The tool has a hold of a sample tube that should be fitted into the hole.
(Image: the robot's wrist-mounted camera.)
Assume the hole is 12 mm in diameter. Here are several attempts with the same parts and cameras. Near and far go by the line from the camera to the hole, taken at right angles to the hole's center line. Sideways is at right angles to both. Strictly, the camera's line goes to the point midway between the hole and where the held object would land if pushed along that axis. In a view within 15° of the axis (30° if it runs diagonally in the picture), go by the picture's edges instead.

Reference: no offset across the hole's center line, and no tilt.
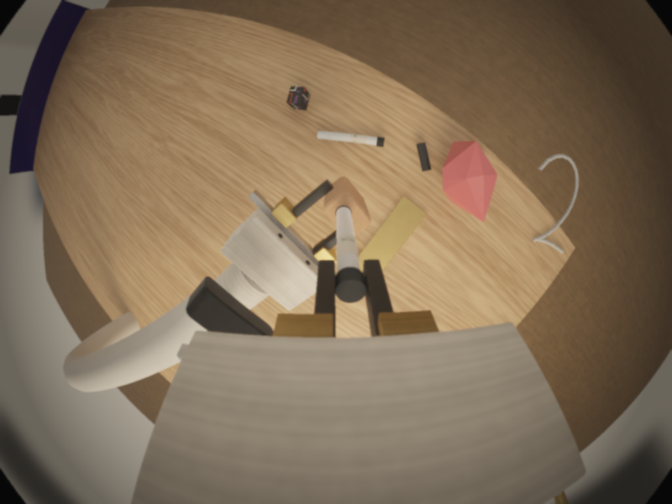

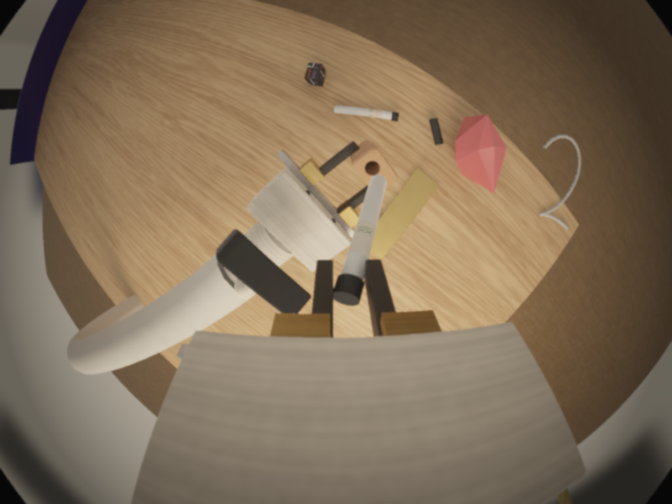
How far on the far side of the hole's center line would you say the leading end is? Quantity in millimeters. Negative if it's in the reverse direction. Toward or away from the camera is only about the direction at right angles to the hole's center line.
1.2
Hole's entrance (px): (372,168)
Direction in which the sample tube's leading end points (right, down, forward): [0.27, -0.78, 0.56]

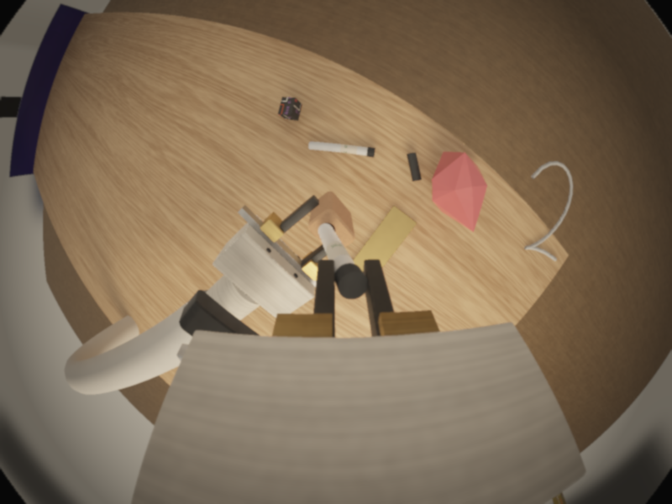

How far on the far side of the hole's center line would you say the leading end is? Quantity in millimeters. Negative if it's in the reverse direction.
-0.9
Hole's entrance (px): (327,230)
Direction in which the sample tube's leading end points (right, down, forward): [-0.17, -0.35, 0.92]

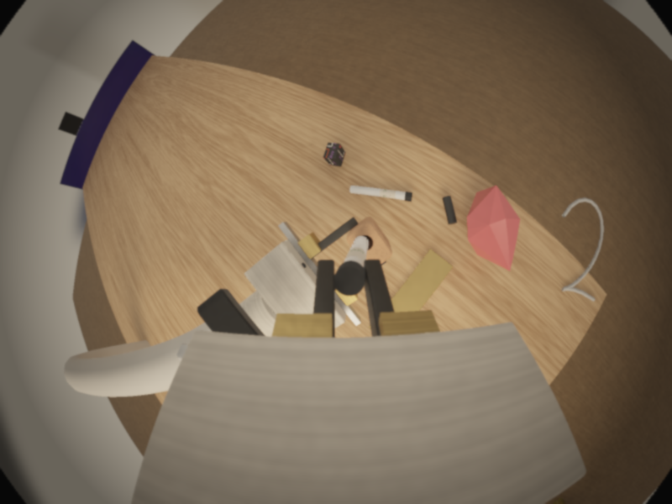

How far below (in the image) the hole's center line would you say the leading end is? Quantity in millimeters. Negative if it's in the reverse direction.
0.0
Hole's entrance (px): (365,242)
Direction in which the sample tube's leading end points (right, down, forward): [0.16, -0.22, 0.96]

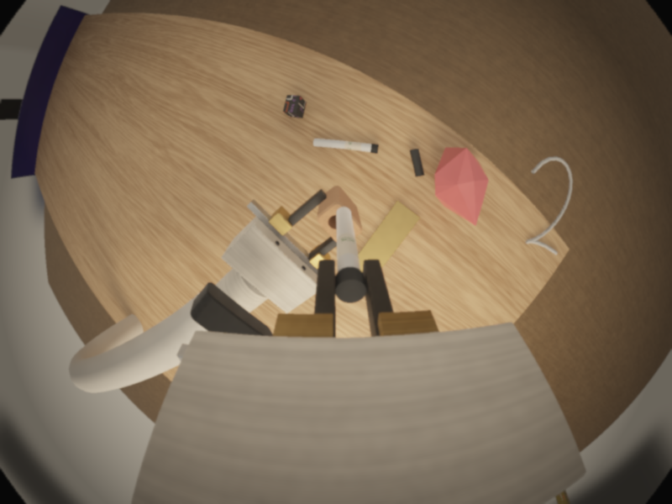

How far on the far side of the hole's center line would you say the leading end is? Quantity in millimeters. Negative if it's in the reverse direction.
-10.3
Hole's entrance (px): (335,222)
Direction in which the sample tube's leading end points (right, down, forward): [-0.01, -0.51, 0.86]

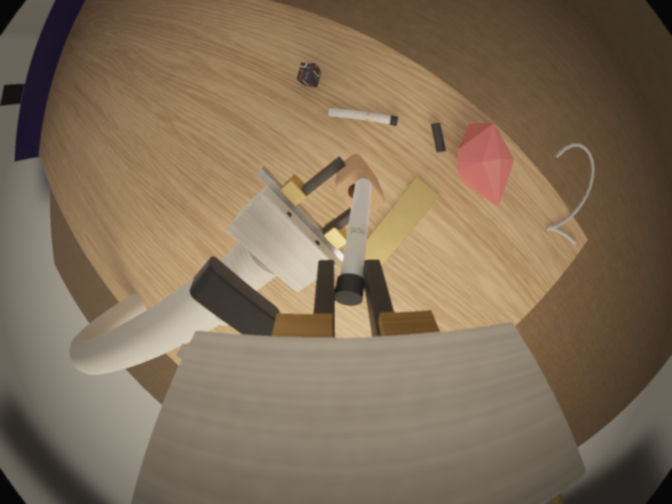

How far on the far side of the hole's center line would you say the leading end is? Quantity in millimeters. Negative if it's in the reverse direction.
-4.8
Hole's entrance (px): (356,191)
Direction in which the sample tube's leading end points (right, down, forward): [0.15, -0.76, 0.63]

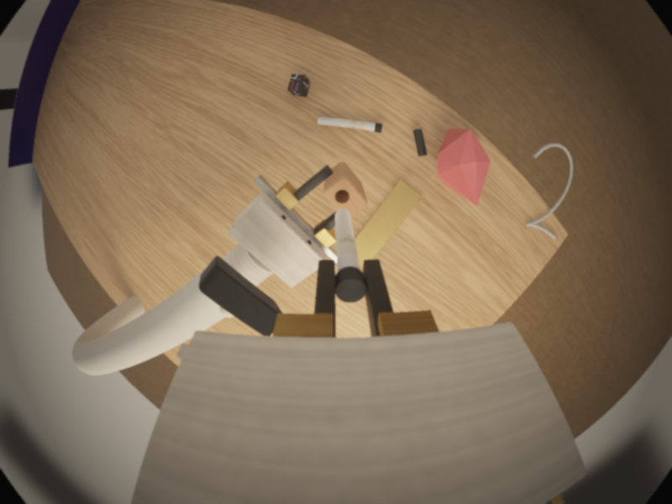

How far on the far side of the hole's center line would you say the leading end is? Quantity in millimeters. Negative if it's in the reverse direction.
5.7
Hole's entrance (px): (342,196)
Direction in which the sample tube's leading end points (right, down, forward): [-0.02, -0.50, 0.87]

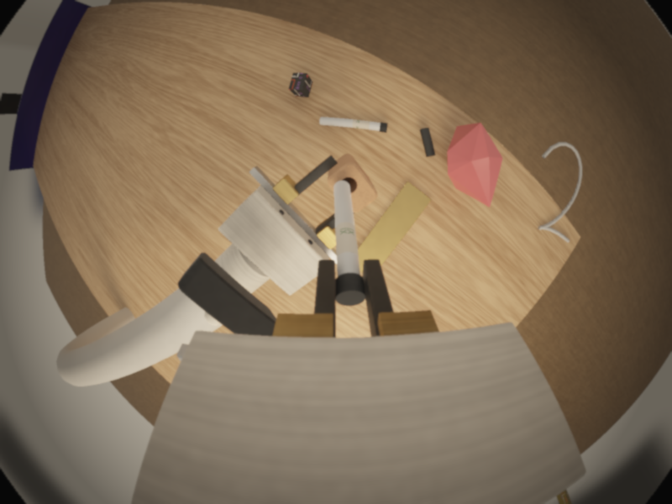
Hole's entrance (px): (348,185)
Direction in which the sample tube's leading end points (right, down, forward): [-0.03, -0.74, 0.67]
